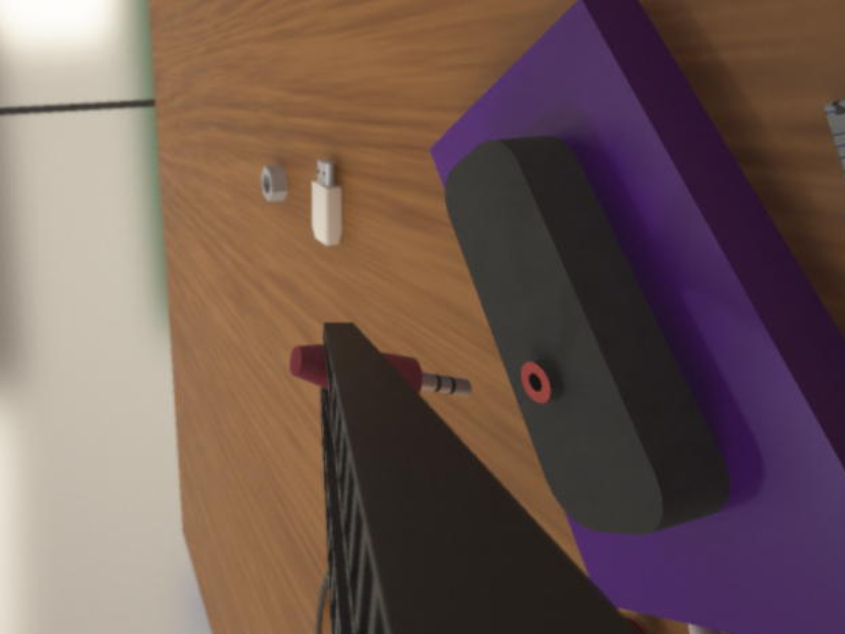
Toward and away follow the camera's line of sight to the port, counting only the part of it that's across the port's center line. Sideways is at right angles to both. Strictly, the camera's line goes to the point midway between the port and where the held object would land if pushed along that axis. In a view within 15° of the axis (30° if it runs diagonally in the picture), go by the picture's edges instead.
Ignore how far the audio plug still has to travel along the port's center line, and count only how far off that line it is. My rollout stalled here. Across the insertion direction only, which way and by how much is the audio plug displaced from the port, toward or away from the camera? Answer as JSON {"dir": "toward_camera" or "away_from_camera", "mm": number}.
{"dir": "away_from_camera", "mm": 1.7}
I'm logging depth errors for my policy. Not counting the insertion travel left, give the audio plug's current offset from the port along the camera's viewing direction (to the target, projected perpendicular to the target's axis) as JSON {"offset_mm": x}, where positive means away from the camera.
{"offset_mm": 1.7}
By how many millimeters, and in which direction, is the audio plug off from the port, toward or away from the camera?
1.7 mm away from the camera
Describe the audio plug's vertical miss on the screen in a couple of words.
Too far up
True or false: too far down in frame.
False
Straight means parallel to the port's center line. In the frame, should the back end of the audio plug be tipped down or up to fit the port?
down
